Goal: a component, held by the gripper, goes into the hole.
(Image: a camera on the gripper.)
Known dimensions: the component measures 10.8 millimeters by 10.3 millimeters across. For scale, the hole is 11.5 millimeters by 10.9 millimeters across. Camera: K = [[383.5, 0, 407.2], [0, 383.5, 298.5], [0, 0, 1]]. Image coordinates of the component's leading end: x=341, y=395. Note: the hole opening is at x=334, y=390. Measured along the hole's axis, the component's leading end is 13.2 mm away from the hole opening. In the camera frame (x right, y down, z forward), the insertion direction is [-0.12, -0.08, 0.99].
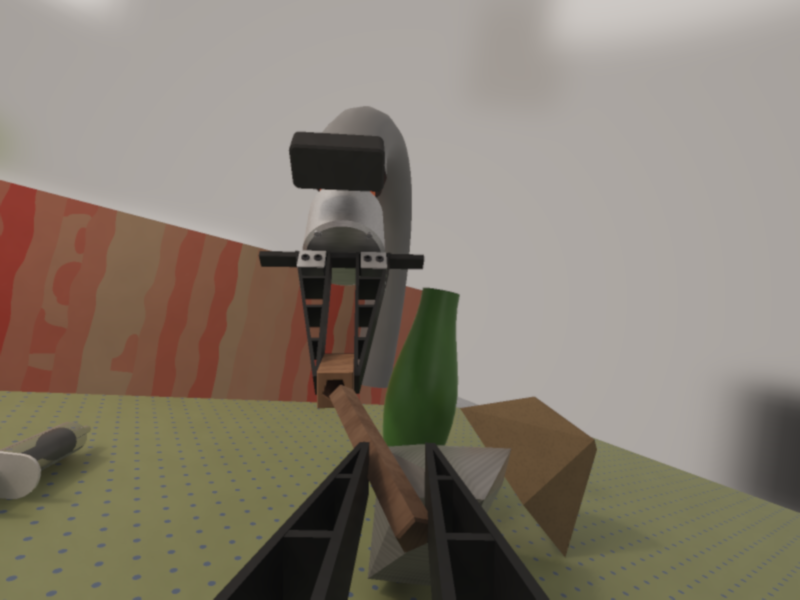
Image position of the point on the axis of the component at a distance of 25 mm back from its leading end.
x=357, y=425

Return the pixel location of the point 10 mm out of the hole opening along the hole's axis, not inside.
x=333, y=397

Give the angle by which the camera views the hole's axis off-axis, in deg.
18

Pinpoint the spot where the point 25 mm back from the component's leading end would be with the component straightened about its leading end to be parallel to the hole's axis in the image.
x=338, y=417

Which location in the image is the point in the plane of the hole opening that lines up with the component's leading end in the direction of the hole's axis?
x=342, y=386

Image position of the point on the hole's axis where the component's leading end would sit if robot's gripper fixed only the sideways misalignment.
x=332, y=399

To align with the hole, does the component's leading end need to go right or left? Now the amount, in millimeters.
3.3 mm left

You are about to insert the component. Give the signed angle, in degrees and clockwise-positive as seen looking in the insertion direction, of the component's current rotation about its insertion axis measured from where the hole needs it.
+28°

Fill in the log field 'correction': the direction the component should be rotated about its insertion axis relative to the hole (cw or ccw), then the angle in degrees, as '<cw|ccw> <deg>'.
ccw 28

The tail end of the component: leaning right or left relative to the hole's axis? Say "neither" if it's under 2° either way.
right

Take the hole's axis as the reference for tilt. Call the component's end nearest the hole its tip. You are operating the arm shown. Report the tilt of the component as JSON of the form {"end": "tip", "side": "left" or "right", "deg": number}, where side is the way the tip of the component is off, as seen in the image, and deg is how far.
{"end": "tip", "side": "left", "deg": 18}

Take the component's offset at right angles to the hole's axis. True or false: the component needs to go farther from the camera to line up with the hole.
True

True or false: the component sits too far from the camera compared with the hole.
False

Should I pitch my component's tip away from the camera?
Yes.

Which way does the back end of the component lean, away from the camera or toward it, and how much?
Away from the camera, 7 degrees.

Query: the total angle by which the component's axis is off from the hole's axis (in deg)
19
